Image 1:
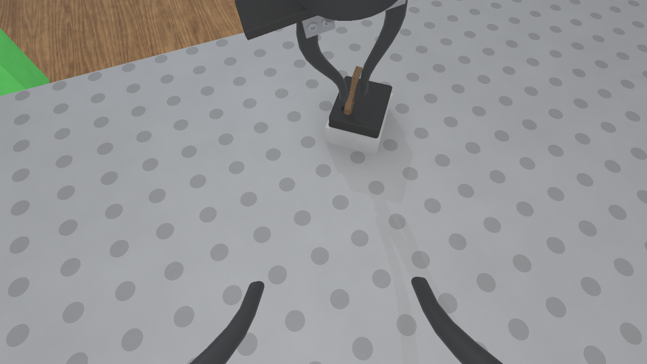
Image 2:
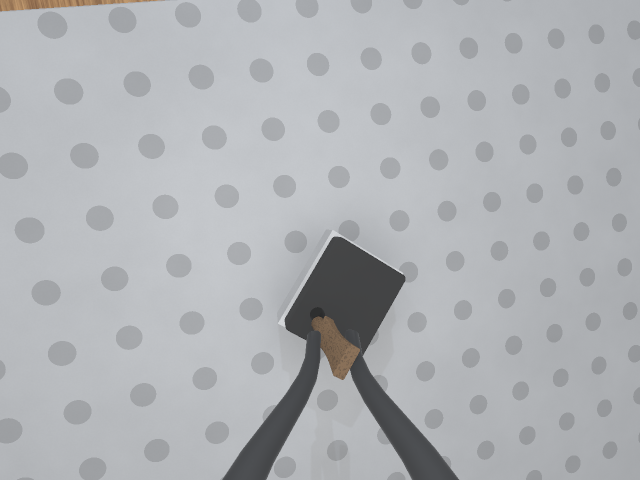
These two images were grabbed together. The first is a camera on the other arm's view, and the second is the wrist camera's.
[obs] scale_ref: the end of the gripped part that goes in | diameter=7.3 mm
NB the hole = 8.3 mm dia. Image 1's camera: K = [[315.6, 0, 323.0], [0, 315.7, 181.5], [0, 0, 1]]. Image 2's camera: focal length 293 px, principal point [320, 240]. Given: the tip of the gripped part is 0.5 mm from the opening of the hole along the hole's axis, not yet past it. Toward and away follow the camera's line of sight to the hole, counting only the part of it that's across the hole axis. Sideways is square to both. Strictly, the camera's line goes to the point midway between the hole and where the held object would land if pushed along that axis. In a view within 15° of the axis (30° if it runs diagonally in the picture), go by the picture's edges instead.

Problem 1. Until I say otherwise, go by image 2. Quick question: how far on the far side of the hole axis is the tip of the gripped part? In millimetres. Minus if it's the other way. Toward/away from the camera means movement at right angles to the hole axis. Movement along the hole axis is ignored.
4
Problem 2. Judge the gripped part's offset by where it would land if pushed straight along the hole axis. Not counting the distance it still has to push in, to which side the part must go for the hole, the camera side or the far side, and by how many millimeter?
To the camera side, 4 mm.
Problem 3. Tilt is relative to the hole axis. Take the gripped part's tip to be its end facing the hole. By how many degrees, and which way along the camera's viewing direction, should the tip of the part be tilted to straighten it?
4° away from the camera
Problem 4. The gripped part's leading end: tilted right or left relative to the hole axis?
left
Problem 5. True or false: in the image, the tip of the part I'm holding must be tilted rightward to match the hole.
True
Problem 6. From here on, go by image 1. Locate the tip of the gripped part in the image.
[347, 112]
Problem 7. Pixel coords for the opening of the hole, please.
[345, 109]
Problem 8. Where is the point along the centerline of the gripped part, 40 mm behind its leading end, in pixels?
[356, 77]
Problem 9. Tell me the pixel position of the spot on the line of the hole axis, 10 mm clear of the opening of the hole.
[346, 101]
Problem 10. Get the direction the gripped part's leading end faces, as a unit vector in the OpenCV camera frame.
[-0.11, 0.49, 0.86]
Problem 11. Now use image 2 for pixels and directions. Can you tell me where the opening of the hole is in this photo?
[317, 314]
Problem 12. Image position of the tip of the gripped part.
[317, 323]
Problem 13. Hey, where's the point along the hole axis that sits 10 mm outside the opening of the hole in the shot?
[320, 320]
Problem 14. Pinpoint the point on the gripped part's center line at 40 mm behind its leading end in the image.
[342, 356]
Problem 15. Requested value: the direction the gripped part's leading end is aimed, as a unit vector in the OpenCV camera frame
[-0.26, -0.06, 0.96]
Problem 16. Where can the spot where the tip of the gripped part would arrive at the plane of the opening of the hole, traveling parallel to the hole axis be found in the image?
[317, 322]
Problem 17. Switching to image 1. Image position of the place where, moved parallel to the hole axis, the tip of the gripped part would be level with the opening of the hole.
[347, 112]
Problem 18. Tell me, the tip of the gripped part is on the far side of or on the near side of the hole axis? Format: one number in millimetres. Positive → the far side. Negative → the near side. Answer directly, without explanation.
-4
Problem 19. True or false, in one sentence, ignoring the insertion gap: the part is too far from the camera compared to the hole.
False, it is not too far from the camera.
